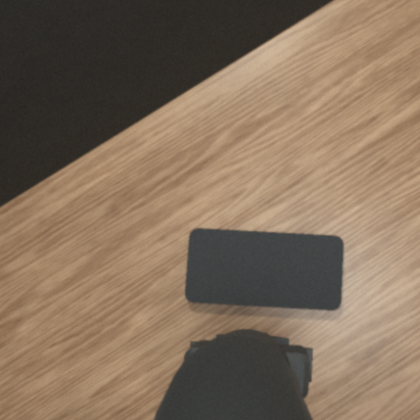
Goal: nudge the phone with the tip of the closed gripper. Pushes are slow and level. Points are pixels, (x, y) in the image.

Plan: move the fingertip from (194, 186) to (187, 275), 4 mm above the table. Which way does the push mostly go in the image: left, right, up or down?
down

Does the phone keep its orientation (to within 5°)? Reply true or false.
false
